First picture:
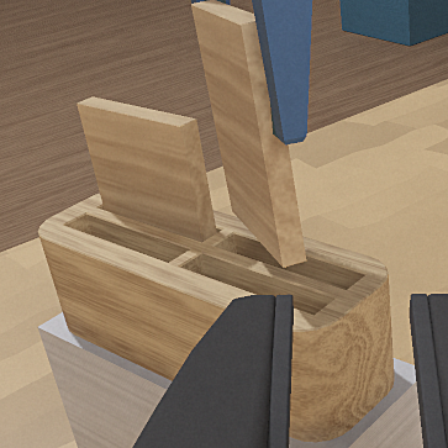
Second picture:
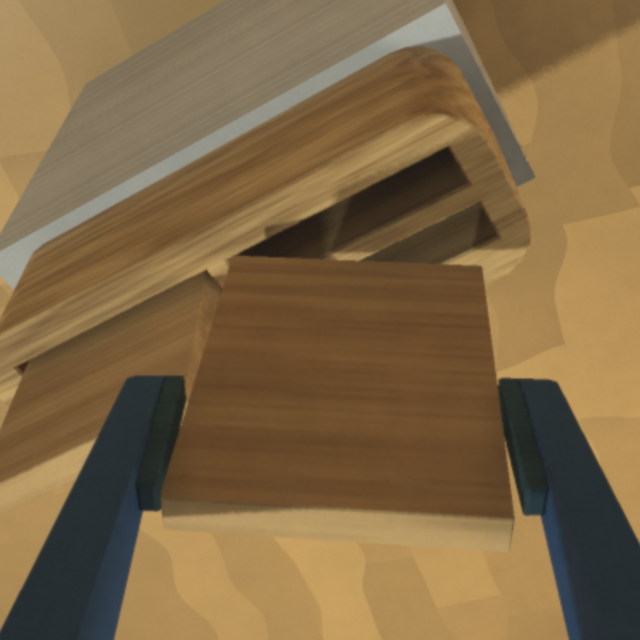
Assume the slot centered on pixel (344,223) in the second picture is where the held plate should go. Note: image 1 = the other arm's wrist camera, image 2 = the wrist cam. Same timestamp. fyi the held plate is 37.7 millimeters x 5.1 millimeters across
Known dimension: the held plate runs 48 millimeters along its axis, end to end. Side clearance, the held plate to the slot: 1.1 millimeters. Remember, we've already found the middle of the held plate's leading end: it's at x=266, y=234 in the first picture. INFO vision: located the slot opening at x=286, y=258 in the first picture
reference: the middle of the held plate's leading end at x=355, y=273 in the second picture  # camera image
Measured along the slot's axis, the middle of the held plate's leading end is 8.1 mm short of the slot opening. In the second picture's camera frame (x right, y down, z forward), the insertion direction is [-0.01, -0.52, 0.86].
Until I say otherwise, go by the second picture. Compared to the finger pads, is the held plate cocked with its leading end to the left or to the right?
Right

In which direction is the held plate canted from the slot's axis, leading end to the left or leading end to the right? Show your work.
Leading end at x=355, y=273
30 mm back along its center line: x=344, y=409
If it were straight, that would be at x=366, y=408
The difference has a component of 22.3 px to the left
At about 8.07 px/mm, that's 22.3 / 8.07 = 2.8 mm
Its tail end leans asin(2.8 / 30) = 5° that way, so its leading end points to the right
=> Right

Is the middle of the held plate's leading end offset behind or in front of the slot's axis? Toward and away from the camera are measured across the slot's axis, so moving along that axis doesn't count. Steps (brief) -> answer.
The second picture: leading end at x=355, y=273, slot at x=344, y=223
The first picture: leading end at x=266, y=234, slot at x=286, y=258
Let g be the gap along the axis, d the offset away from the second picture's camera, and s the offset to the right in the second picture
s ≈ 1.1 mm
In the second picture it looks 7.8 mm out along the axis: 0.51 g + 0.86 d - 0.01 s = 7.8
In the first picture it looks 5.8 mm out along the axis: 0.87 g - 0.17 d - 0.46 s = 5.8
Solving: g = 8.1 mm, d = 4.3 mm
=> Behind

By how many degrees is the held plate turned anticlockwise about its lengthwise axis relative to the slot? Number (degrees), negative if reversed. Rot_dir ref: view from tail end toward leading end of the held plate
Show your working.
Across its leading end, its midline runs from x=233, y=268 to x=480, y=279
Matched to the slot, that would run from x=252, y=318 to x=468, y=225
So it's rolled about 30° clockwise
=> -30
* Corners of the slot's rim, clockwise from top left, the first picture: x=213, y=245, x=233, y=232, x=365, y=273, x=346, y=288
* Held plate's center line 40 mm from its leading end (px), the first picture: x=233, y=51
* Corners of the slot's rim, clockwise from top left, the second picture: x=226, y=260, x=448, y=147, x=468, y=184, x=250, y=292
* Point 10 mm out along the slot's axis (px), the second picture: x=346, y=257
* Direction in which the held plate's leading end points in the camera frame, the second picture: [0.09, -0.52, 0.85]
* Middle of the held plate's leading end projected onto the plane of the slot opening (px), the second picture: x=353, y=245
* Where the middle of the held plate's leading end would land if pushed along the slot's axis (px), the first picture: x=271, y=266

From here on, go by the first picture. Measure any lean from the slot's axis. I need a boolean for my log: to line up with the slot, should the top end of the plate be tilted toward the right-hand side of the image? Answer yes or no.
yes

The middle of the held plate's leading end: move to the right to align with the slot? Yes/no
Yes
